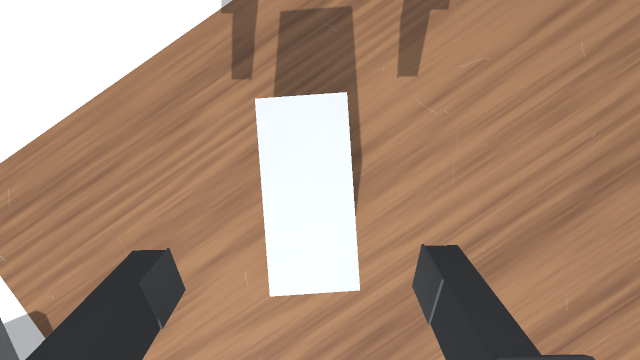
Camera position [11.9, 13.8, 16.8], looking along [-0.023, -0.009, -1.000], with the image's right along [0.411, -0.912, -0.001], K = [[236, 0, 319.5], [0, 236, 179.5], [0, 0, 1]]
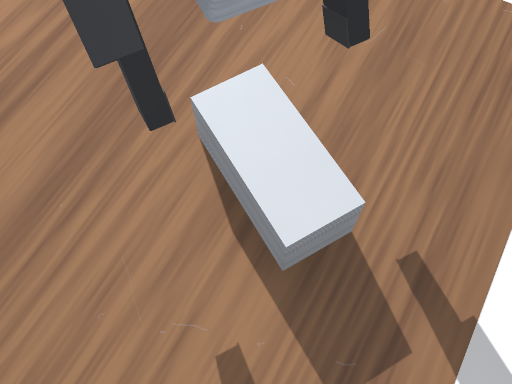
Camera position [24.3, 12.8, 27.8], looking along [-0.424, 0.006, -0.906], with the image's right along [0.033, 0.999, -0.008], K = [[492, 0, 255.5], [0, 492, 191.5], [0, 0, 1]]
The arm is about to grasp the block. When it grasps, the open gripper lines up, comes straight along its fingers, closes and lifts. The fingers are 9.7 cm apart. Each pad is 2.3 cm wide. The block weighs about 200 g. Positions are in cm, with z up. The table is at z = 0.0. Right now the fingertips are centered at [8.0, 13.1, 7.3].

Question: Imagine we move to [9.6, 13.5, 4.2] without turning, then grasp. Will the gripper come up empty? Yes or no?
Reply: No
